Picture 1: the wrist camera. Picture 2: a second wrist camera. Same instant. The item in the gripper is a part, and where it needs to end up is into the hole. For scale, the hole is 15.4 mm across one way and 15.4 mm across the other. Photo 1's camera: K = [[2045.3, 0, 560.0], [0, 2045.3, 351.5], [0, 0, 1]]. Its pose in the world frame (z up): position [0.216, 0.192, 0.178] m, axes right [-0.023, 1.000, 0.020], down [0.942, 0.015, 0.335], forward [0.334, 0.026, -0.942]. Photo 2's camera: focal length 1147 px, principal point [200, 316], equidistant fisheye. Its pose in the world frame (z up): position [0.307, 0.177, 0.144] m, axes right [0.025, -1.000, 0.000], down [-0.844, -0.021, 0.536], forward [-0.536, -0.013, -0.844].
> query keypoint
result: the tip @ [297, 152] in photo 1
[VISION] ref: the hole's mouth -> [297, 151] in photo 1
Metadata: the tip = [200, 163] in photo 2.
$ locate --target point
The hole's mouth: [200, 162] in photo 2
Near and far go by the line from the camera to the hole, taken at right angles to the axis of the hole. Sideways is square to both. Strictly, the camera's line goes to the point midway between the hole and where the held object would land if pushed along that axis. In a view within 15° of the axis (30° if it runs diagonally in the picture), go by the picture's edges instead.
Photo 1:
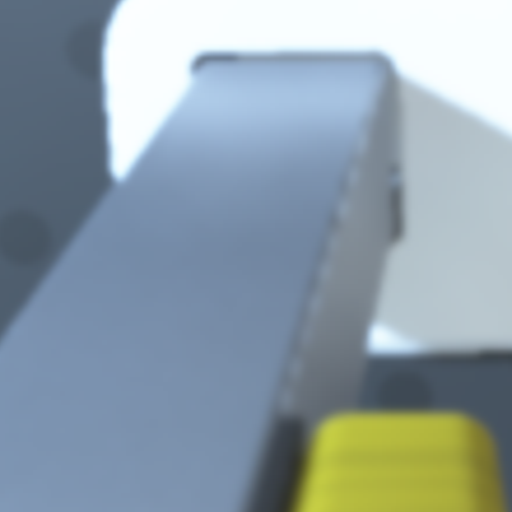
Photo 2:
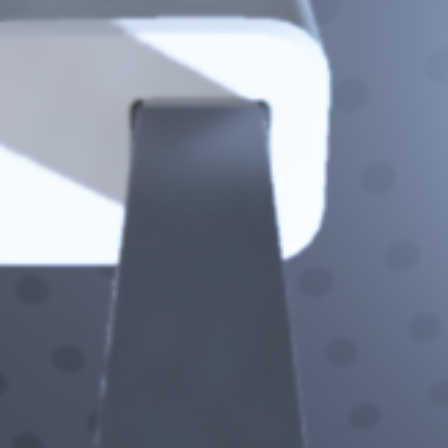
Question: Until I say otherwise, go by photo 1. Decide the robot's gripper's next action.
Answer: It's lined up and straight, so push it straight in.
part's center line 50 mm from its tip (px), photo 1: [200, 384]
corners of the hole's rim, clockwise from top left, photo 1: [189, 51], [396, 50], [402, 248], [201, 250]
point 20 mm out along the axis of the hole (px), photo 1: [267, 225]
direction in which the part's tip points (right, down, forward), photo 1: [-0.02, -0.33, 0.94]
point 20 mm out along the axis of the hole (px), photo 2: [200, 249]
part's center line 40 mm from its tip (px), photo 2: [200, 369]
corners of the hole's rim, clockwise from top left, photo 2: [130, 99], [271, 99], [267, 223], [133, 223]
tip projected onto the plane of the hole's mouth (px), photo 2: [200, 162]
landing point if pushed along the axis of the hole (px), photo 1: [297, 151]
